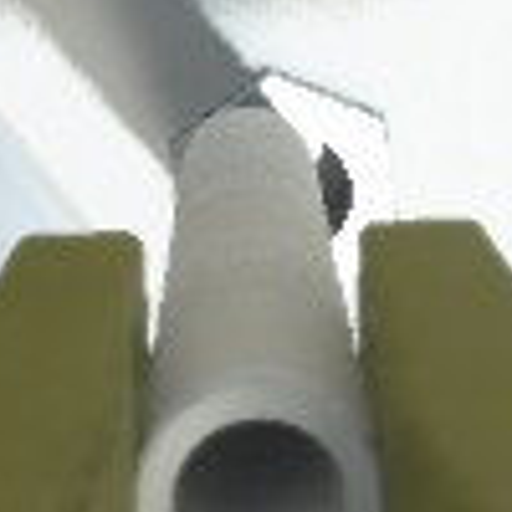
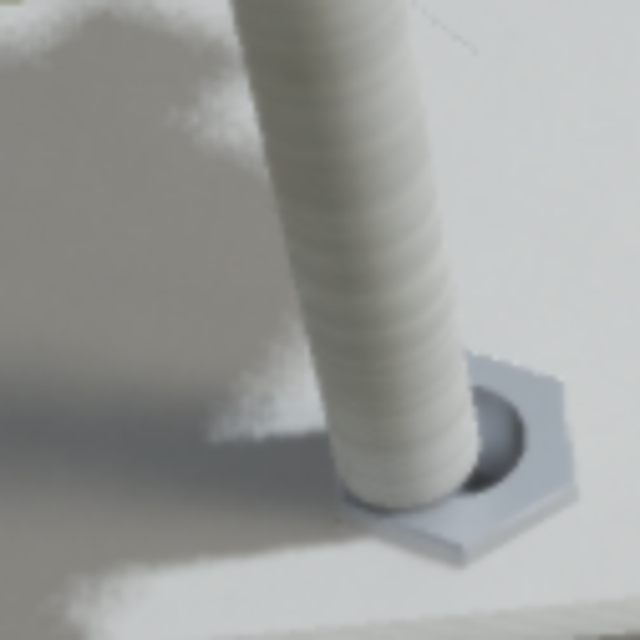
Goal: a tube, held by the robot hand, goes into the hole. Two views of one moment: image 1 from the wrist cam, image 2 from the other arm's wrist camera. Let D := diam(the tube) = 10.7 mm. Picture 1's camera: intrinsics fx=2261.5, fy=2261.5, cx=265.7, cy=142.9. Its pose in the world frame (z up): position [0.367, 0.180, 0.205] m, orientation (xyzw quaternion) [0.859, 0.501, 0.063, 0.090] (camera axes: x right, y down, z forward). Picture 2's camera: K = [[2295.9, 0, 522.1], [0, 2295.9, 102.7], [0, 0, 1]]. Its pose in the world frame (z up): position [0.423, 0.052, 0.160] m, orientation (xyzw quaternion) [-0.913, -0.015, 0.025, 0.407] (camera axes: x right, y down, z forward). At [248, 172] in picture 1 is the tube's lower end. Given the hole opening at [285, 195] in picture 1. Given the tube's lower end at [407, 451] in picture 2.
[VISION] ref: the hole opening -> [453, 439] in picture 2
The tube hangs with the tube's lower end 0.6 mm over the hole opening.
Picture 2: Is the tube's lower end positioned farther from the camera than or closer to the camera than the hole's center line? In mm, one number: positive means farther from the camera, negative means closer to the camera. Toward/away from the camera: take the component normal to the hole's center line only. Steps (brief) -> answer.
Picture 2: tip at [407, 451], hole at [453, 439]
Picture 1: tip at [248, 172], hole at [285, 195]
Let g be the gap along the axis, d the offset away from picture 2's camera, and s the offset to the right in picture 2
s ≈ -3.5 mm
In picture 2 it looks -0.6 mm out along the axis: 0.64 g + 0.77 d + 0.01 s = -0.6
In picture 1 it looks -2.8 mm across the axis (right is positive): 0.85 d + 0.53 s = -2.8
Solving: g = 0.5 mm, d = -1.1 mm
Answer: -1.1
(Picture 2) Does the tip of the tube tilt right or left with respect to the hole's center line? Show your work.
Tip at [407, 451]
30 mm back along its center line: [347, 146]
If it were straight, that would be at [377, 156]
The difference has a component of 29.3 px left
At about 15.29 px/mm, that's 29.3 / 15.29 = 1.9 mm
Its tail end leans asin(1.9 / 30) = 4° that way, so its tip points right
Answer: right
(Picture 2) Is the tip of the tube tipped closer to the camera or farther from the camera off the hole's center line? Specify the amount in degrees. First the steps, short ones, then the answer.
Tip at [407, 451]
30 mm back along its center line: [347, 146]
If it were straight, that would be at [377, 156]
The difference has a component of 13.5 px farther from the camera
At about 10.37 px/mm, that's 13.5 / 10.37 = 1.3 mm
Its tail end leans asin(1.3 / 30) = 2° that way, so its tip points closer to the camera
Answer: 2° closer
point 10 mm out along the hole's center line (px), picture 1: [289, 226]
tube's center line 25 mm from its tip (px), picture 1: [250, 228]
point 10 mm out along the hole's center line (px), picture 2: [445, 349]
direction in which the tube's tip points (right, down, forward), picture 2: [0.10, 0.76, 0.64]
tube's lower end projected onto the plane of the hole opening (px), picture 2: [407, 456]
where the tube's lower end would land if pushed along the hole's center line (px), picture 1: [248, 170]
